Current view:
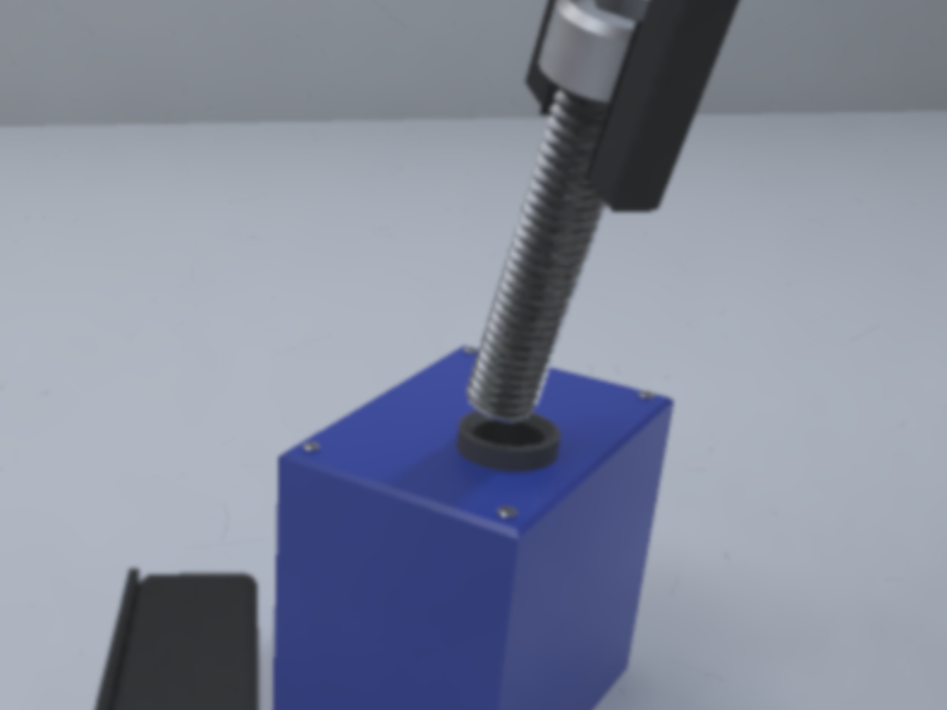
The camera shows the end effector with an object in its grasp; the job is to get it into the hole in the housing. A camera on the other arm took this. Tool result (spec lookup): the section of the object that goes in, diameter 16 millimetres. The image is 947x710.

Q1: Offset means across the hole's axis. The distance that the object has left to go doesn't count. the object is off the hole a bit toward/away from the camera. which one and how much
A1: toward, 3.3 mm
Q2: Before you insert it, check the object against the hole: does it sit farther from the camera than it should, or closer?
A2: Closer
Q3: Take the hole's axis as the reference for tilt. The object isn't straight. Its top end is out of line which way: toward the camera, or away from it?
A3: toward
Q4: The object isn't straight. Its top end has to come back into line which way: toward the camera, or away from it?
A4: away
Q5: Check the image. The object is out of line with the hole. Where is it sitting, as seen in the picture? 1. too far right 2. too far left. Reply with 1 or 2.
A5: 2
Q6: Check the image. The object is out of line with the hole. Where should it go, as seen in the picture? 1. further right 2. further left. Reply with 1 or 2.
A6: 1
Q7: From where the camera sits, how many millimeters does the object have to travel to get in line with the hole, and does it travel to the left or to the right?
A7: 2.7 mm, to the right
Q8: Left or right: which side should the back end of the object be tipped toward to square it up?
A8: Left
